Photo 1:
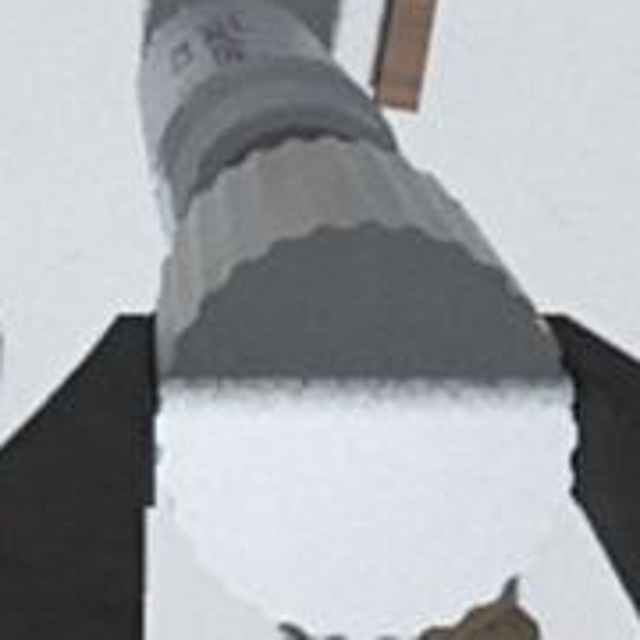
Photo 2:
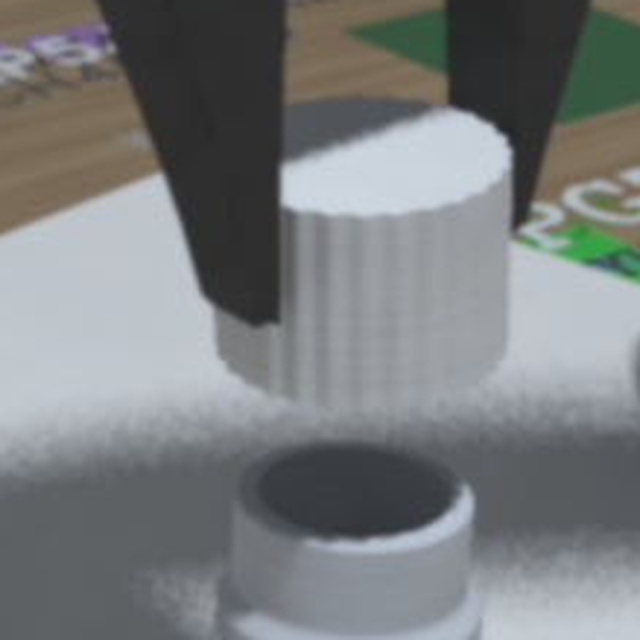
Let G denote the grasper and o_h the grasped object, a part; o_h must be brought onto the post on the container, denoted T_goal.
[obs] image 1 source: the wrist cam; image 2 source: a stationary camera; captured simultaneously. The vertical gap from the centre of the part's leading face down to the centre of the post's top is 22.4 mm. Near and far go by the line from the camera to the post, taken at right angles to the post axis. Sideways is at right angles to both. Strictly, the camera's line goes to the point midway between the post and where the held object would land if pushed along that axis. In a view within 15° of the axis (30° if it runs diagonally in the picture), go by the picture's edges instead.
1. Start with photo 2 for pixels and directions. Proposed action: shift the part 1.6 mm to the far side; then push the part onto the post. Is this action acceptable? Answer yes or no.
No. Swing the part's rear end 3° right and 3° to the far side, pivoting on its leading end. Then make that move, and slide it straight on.
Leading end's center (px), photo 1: [325, 306]
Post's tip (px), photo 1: [301, 226]
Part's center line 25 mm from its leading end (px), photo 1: [363, 423]
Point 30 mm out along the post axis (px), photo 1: [352, 326]
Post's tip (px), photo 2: [354, 491]
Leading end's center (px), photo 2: [360, 341]
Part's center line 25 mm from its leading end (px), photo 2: [360, 164]
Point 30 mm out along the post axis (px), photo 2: [365, 282]
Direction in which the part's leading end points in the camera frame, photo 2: [0.05, 0.91, 0.40]
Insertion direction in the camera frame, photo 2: [0.00, 0.93, 0.37]
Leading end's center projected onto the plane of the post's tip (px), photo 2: [352, 496]
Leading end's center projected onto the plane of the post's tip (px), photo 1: [291, 234]
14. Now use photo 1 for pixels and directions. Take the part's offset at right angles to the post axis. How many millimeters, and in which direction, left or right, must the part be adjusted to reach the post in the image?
1.6 mm, right
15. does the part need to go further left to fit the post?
no
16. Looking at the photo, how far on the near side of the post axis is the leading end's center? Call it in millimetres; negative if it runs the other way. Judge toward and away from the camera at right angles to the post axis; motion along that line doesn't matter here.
-0.4
